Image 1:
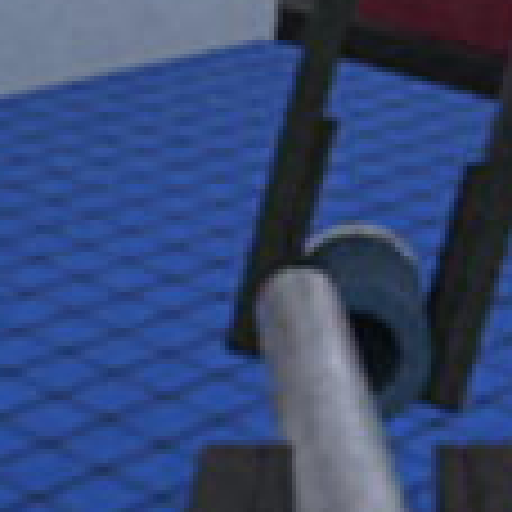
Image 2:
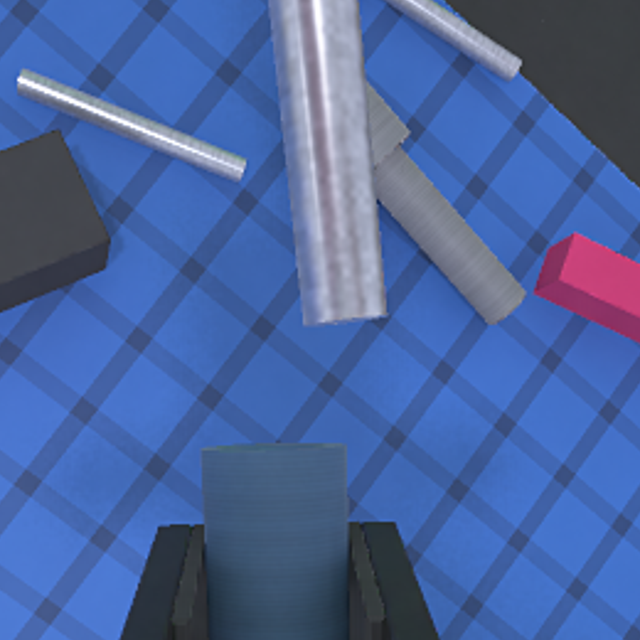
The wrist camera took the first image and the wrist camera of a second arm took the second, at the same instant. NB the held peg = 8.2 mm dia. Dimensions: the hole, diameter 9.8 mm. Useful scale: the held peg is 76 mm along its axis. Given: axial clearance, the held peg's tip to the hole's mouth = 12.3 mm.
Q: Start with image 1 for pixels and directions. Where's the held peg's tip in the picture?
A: (299, 310)

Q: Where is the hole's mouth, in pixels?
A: (355, 358)

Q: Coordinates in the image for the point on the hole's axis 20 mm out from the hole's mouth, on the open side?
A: (354, 415)

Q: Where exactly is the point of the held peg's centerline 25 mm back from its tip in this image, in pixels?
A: (316, 385)

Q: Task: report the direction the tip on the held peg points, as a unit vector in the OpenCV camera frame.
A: [-0.10, -0.36, 0.93]

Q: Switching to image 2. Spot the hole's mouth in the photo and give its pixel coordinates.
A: (273, 446)

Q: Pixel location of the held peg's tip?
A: (345, 321)

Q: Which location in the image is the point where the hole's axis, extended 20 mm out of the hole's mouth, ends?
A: (268, 250)

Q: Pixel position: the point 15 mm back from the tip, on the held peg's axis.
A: (329, 158)

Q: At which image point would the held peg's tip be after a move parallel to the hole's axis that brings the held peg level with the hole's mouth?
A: (346, 448)

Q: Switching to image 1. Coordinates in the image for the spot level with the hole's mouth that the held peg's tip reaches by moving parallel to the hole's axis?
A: (303, 281)

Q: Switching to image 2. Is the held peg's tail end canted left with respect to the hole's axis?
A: yes

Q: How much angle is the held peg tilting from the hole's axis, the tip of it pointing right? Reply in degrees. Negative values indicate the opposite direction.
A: 5.2

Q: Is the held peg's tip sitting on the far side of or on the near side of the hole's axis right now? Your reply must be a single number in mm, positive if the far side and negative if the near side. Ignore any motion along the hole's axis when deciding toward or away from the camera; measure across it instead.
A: -6

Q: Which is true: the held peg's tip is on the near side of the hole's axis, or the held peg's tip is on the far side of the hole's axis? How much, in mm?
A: 6 mm to the near side
